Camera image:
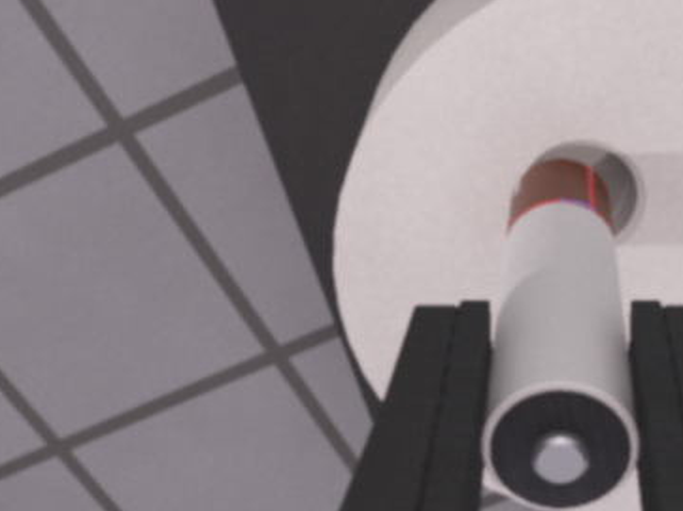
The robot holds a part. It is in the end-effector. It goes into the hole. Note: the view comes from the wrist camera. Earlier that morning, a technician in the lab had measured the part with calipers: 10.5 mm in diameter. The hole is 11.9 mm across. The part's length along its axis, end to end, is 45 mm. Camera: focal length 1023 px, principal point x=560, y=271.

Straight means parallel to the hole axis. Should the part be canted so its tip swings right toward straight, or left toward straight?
Left

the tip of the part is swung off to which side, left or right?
right

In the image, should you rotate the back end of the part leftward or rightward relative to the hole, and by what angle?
Rightward, 2°

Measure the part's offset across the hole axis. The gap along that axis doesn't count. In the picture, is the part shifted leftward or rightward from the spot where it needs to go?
It's shifted leftward.

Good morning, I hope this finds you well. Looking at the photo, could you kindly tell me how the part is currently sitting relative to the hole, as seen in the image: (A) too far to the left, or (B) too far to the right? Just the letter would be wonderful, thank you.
A

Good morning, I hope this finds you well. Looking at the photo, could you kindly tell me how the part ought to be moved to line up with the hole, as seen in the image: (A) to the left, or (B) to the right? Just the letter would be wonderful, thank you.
B

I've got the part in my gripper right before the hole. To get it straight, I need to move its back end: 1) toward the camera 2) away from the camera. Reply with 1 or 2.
2

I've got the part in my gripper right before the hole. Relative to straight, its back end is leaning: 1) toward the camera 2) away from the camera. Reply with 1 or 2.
1
